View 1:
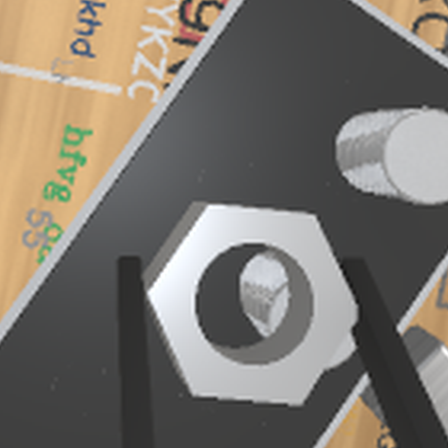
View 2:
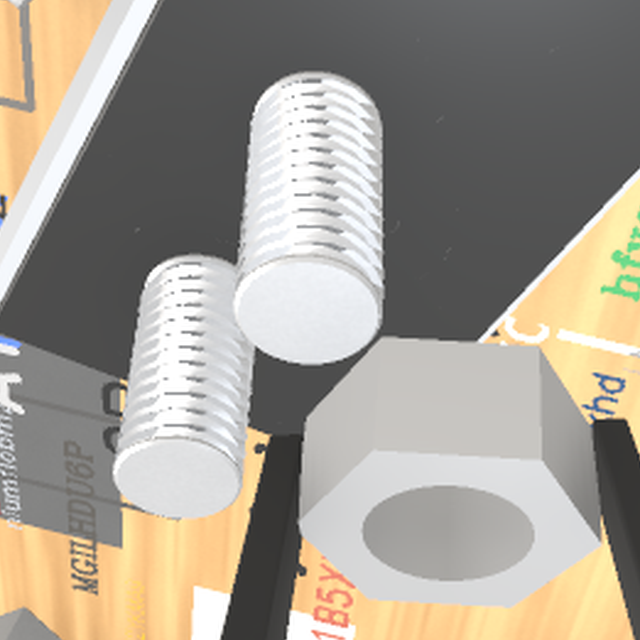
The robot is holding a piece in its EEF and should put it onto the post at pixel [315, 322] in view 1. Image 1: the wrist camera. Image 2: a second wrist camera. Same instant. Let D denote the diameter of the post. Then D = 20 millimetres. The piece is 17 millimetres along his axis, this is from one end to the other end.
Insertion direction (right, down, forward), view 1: [0.01, 0.08, 1.00]
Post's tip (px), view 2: [308, 315]
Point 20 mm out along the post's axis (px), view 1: [339, 343]
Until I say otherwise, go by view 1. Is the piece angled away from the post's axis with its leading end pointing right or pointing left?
Left
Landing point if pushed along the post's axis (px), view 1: [226, 281]
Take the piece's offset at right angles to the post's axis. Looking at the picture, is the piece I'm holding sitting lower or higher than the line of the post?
higher
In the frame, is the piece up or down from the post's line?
It's up from the line in the frame.
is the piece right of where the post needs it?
no
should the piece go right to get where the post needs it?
yes
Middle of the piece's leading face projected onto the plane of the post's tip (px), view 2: [447, 351]
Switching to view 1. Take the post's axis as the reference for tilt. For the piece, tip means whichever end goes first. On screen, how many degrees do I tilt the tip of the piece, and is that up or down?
2°, up
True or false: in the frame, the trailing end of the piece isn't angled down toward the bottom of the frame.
True
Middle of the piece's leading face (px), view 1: [234, 291]
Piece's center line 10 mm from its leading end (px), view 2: [449, 488]
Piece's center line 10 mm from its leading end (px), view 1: [246, 298]
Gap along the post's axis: 13 mm
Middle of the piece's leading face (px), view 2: [451, 424]
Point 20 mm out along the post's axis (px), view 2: [302, 432]
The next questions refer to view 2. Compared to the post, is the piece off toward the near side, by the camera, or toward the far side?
Toward the far side, 7 mm.
